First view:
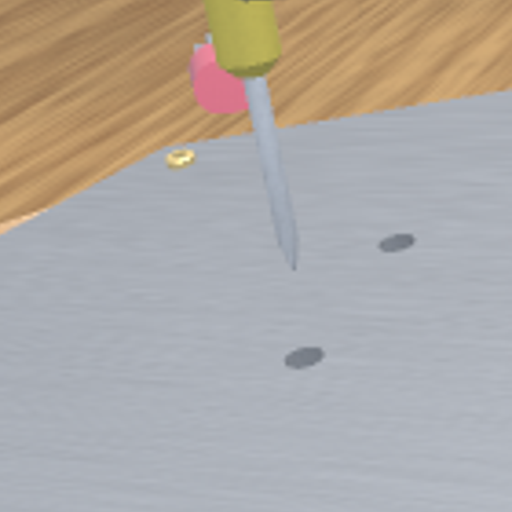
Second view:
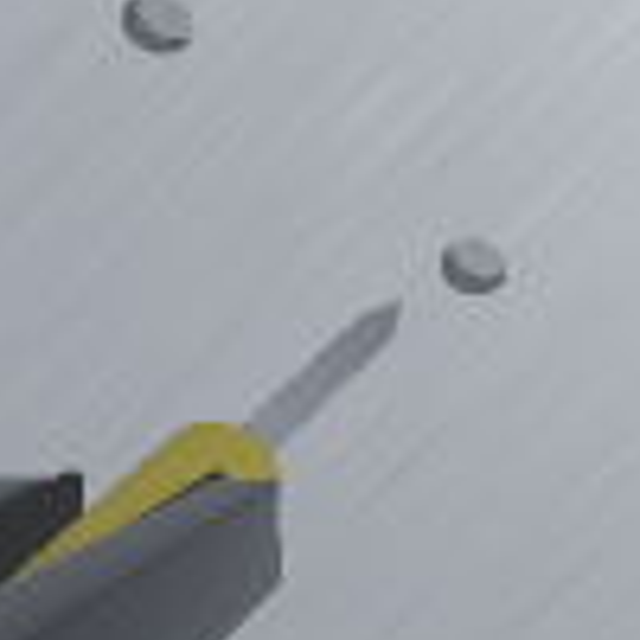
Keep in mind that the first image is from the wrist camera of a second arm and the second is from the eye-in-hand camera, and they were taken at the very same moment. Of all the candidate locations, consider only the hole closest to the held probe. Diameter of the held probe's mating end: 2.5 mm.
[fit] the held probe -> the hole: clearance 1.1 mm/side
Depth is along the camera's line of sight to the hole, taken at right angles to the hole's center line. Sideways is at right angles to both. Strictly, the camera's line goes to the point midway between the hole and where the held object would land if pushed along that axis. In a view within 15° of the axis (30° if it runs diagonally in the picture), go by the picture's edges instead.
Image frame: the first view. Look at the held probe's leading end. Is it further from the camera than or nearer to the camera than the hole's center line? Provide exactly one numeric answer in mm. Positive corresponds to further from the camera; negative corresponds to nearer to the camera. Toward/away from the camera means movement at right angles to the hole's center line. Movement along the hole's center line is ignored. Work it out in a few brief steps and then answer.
The first view: leading end at (294, 270), hole at (304, 357)
The second view: leading end at (398, 305), hole at (473, 266)
Let g be the gap along the axis, d the offset away from the first view's camera, and s the offset to the right in the first view
s ≈ 1.3 mm
In the first view it looks 10.0 mm out along the axis: 0.87 g + 0.49 d = 10.0
In the second view it looks -3.1 mm across the axis (right is positive): -0.95 d - 0.3 s = -3.1
Solving: g = 9.9 mm, d = 2.9 mm
Final answer: 2.9

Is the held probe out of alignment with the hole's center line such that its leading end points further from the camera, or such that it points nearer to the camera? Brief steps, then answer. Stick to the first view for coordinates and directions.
Leading end at (294, 270)
30 mm back along its center line: (241, 20)
If it were straight, that would be at (237, 32)
The difference has a component of 13.8 px further from the camera
At about 3.16 px/mm, that's 13.8 / 3.16 = 4.4 mm
Its tail end leans asin(4.4 / 30) = 8° that way, so its leading end points nearer to the camera
Final answer: Nearer

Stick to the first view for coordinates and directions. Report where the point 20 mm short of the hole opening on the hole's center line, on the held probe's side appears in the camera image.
(266, 206)

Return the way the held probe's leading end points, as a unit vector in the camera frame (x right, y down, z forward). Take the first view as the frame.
[0.17, 0.94, 0.30]

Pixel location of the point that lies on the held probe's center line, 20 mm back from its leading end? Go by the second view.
(262, 435)

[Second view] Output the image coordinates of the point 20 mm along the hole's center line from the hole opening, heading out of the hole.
(399, 400)

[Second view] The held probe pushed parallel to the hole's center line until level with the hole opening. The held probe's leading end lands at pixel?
(435, 243)

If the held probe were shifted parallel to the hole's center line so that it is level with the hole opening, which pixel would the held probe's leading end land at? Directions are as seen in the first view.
(312, 343)

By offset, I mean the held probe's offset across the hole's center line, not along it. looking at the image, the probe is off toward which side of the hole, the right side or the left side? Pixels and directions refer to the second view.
the left side

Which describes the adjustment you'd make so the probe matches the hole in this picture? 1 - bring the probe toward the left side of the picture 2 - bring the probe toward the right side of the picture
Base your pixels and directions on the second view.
2
